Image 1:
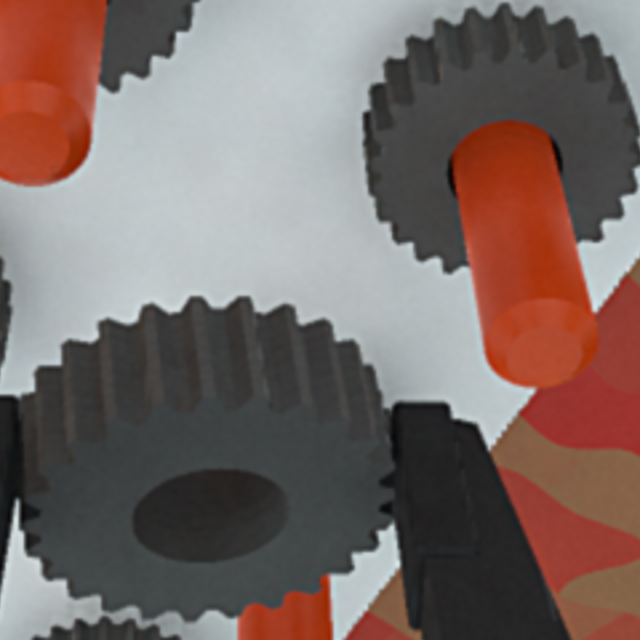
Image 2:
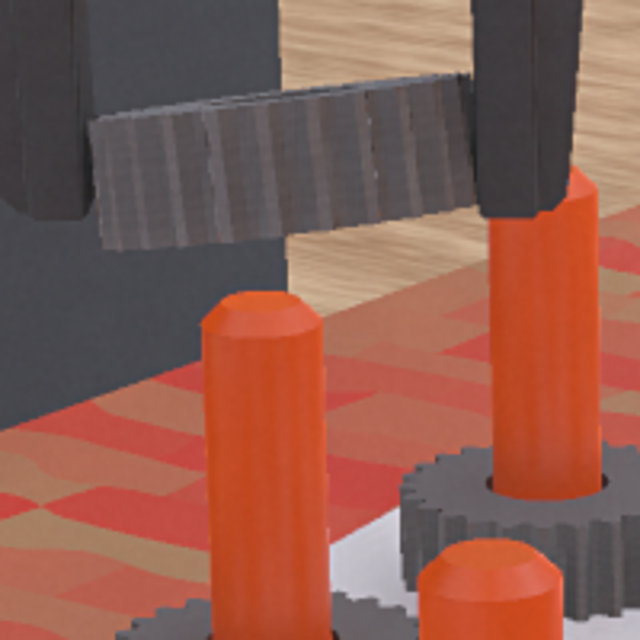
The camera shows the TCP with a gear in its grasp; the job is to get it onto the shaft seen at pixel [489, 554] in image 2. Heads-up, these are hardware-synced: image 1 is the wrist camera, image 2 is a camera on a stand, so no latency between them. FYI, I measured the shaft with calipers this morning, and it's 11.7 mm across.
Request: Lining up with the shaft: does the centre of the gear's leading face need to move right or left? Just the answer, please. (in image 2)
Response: Right
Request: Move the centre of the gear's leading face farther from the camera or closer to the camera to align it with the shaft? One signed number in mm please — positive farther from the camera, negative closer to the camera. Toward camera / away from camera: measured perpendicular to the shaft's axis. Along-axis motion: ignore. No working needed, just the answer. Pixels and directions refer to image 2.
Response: -13.8
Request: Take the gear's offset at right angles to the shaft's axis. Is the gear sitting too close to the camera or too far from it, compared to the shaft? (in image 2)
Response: Too far
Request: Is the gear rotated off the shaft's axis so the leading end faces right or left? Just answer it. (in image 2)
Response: Right
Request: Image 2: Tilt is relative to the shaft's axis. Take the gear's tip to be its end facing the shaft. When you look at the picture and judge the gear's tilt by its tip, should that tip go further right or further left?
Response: The tip should go further left.
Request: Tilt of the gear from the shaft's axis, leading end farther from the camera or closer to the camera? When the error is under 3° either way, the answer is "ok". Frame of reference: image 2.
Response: Closer
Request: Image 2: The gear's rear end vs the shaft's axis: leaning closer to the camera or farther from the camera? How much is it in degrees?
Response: 11° farther
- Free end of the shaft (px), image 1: (28, 146)
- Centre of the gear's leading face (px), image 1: (198, 418)
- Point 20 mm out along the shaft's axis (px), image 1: (8, 272)
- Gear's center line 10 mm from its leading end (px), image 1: (210, 511)
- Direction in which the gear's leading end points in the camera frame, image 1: [-0.10, -0.74, 0.66]
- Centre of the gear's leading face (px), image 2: (294, 224)
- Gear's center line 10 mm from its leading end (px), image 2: (279, 102)
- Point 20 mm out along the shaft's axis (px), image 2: (484, 314)
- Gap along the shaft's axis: 24.2 mm
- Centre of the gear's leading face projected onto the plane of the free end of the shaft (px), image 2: (303, 505)
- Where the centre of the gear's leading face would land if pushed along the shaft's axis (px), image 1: (201, 256)
